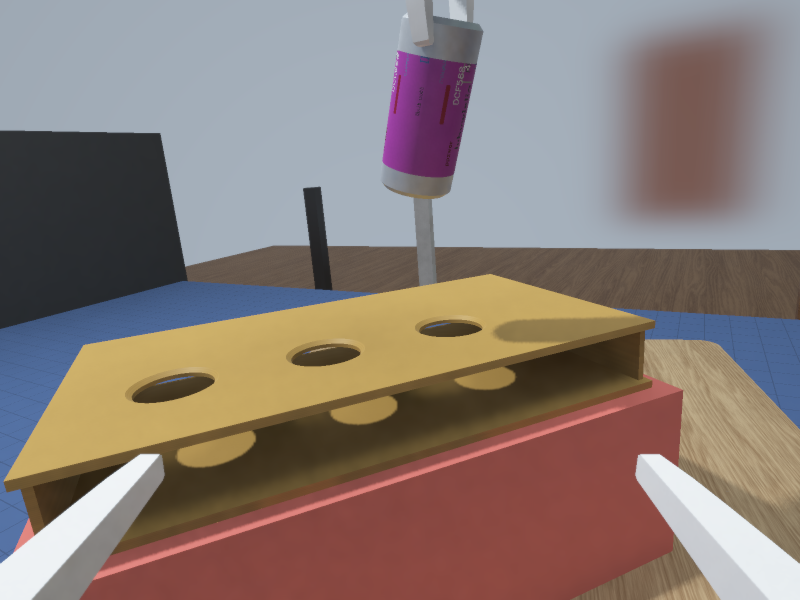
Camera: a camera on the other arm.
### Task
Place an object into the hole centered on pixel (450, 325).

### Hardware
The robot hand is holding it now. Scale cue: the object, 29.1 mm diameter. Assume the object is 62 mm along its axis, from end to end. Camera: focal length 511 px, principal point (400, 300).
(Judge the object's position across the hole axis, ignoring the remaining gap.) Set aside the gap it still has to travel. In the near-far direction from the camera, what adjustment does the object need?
Move it farther from the camera.
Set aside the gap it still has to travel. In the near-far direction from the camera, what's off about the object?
It's too near the camera.
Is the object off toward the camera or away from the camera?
toward the camera
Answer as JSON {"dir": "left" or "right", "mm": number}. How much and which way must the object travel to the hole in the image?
{"dir": "right", "mm": 12.0}
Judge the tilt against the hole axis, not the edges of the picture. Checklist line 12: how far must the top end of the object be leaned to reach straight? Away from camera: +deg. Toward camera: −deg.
14°
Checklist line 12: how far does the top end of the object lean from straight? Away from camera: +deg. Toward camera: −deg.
-14°
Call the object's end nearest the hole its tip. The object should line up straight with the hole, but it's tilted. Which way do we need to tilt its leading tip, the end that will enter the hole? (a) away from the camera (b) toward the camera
b
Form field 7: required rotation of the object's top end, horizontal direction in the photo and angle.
Left, 14°
